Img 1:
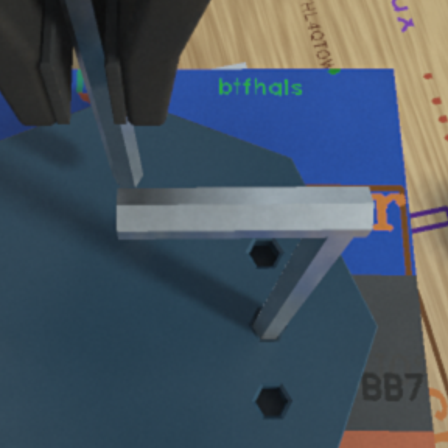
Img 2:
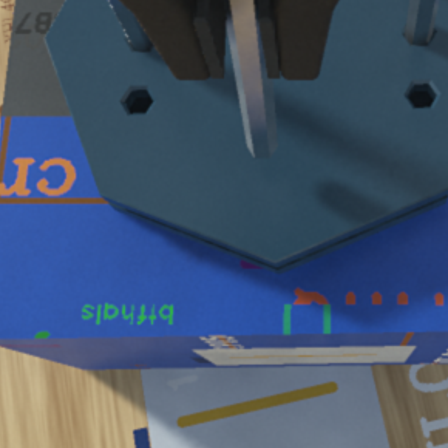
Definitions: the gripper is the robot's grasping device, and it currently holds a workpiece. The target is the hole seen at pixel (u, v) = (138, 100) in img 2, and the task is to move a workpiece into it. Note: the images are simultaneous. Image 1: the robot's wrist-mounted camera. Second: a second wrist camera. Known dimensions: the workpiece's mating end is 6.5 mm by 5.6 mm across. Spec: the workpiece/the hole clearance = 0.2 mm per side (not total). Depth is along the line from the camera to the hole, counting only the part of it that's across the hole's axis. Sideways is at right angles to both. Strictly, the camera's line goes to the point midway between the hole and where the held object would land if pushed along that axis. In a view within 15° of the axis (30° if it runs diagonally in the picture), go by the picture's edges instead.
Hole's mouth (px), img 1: [264, 252]
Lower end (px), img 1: [128, 175]
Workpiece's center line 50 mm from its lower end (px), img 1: [99, 62]
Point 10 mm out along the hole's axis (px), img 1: [270, 238]
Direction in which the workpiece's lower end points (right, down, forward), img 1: [0.03, 0.28, 0.96]
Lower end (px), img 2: [262, 146]
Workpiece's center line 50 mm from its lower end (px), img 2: [247, 25]
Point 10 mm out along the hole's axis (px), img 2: [126, 81]
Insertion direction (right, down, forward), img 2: [0.02, 0.31, 0.95]
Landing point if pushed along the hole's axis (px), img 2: [266, 159]
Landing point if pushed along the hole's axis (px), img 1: [129, 189]
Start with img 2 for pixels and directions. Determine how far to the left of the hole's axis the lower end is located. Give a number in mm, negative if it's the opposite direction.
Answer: -20.5
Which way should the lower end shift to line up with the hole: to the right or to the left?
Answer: Left
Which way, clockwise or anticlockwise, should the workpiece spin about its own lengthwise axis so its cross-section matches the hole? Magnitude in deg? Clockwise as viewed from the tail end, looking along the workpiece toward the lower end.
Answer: Anticlockwise, 1°
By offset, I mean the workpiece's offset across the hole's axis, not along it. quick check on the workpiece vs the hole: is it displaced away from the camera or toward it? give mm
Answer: toward the camera, 25.6 mm
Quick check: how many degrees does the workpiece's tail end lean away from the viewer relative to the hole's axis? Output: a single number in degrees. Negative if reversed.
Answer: 0
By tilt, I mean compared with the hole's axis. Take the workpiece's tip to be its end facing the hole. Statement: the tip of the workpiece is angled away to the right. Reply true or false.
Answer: false
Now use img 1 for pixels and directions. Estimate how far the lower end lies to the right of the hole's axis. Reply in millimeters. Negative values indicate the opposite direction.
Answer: -31.2
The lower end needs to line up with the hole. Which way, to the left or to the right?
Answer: Right
